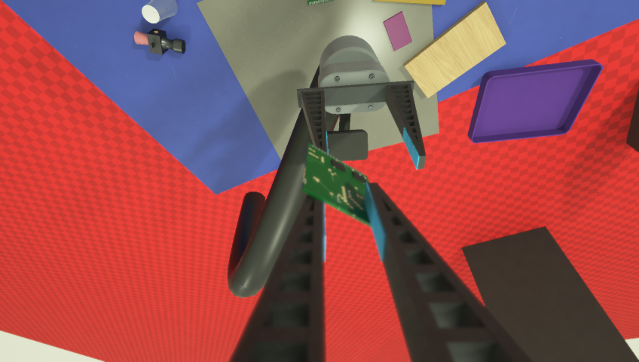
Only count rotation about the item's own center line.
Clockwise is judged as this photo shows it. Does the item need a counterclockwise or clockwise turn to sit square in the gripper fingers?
counterclockwise
